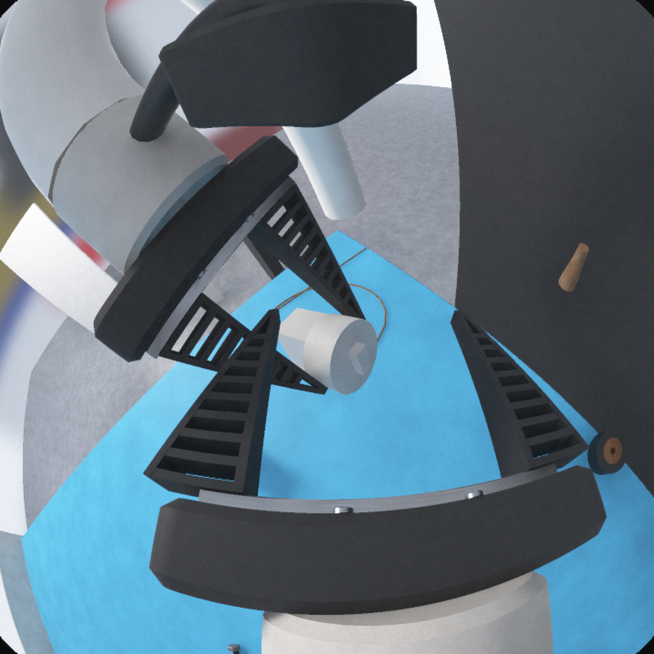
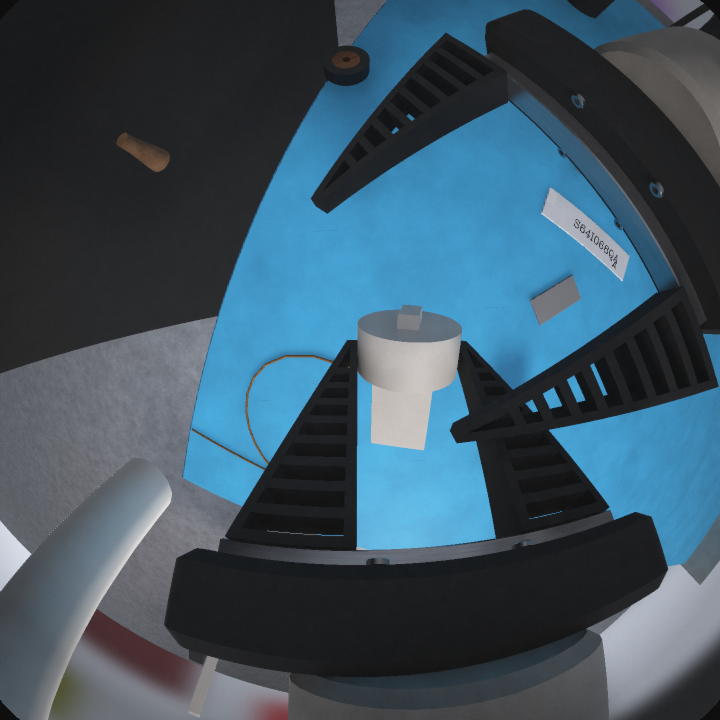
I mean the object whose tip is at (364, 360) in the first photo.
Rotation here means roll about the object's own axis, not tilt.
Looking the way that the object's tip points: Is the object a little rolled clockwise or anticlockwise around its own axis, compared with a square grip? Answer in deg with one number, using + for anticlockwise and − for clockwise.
14.4
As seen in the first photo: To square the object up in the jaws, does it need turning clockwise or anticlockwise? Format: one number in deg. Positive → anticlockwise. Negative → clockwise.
14.4
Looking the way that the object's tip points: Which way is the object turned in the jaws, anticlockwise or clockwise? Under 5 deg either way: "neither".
Anticlockwise
